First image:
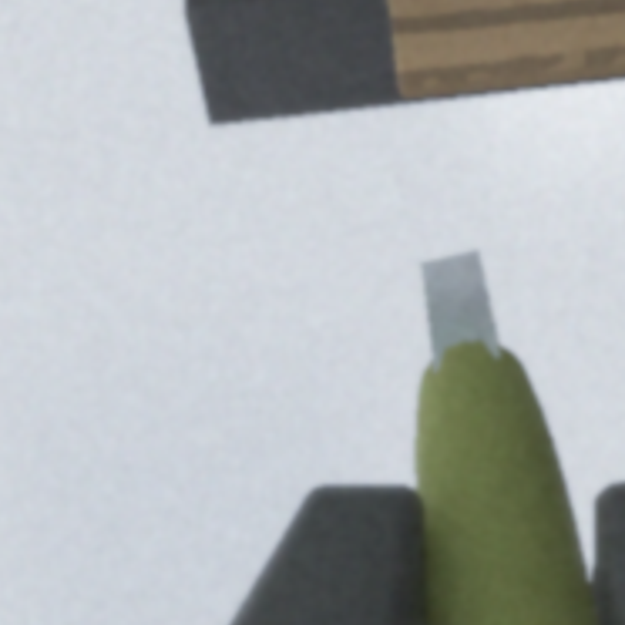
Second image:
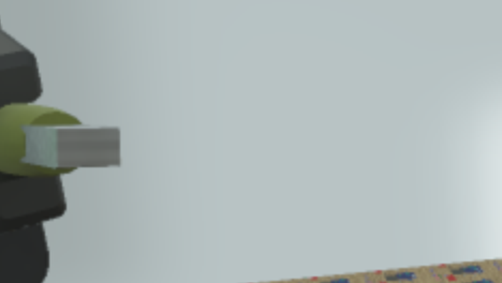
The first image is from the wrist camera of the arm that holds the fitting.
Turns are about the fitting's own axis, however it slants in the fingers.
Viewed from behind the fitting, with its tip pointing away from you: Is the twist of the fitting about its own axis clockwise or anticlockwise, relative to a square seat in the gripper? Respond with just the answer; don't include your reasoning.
anticlockwise

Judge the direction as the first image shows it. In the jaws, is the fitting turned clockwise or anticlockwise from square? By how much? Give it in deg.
anticlockwise, 11.5 degrees

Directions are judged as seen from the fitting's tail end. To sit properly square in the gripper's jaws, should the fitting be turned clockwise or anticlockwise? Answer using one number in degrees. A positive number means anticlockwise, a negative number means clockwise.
-11.5
